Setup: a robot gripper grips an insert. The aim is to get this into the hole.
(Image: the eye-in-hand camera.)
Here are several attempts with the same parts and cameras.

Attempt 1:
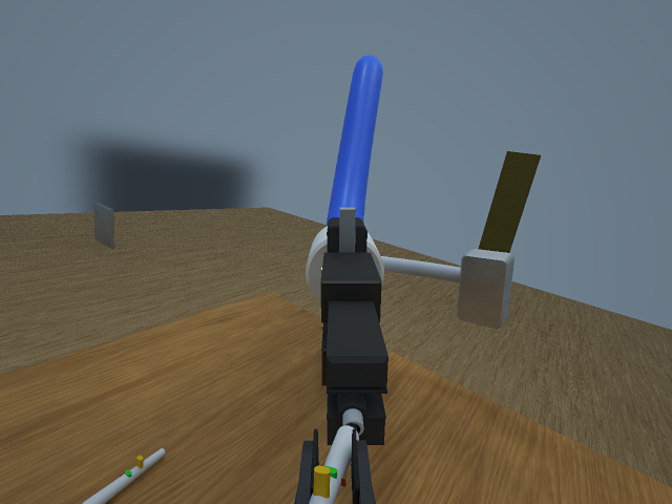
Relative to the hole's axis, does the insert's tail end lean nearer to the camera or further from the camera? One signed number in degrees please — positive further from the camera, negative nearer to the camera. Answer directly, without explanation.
-14
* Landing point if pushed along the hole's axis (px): (350, 422)
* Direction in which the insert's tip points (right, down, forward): [0.26, -0.04, 0.96]

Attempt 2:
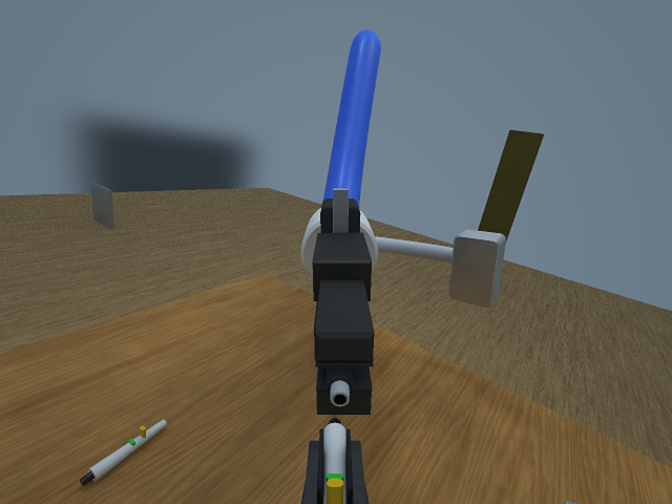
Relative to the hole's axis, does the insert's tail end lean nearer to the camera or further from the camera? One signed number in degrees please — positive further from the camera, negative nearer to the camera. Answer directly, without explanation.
-10
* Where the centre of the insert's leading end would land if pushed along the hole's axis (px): (334, 399)
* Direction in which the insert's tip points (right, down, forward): [0.00, -0.15, 0.99]
